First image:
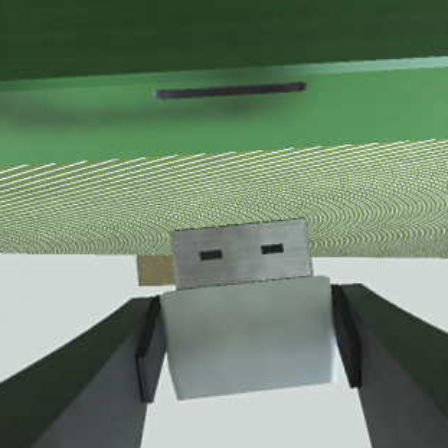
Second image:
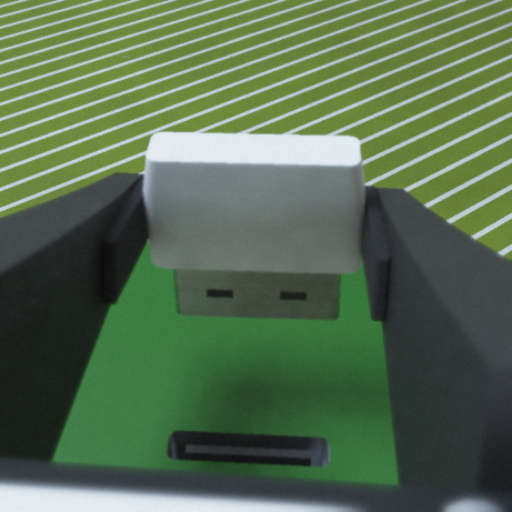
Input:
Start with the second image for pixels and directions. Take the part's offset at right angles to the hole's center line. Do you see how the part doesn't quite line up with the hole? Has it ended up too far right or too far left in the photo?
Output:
It's ended up too far right.
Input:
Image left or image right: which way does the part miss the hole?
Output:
Image right
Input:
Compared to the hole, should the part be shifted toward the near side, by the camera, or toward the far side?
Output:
Toward the near side, 9.8 mm.
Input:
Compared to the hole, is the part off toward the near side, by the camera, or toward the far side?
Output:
Toward the far side, 9.8 mm.
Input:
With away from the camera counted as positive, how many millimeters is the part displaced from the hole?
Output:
9.8 mm
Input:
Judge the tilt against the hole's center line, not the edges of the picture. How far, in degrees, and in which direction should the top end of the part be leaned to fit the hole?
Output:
2° to the right
